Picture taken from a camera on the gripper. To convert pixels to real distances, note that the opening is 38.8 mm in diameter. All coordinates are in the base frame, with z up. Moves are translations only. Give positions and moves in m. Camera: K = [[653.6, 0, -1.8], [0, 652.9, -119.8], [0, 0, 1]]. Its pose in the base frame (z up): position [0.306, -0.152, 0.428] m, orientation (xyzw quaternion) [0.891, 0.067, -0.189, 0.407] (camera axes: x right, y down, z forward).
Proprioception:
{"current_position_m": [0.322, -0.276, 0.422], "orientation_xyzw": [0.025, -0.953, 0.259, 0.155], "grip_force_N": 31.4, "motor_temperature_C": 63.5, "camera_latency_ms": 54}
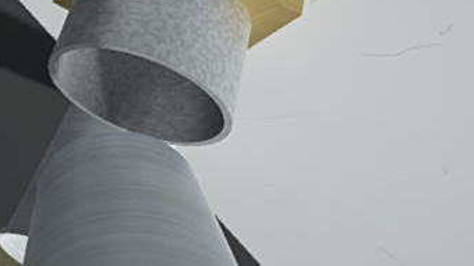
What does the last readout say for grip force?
31.4 N

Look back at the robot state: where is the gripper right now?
[0.322, -0.276, 0.422]

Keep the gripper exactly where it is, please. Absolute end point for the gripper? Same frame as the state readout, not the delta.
[0.322, -0.276, 0.422]

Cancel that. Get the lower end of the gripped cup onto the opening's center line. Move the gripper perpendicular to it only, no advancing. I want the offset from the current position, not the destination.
[-0.002, 0.001, 0.000]
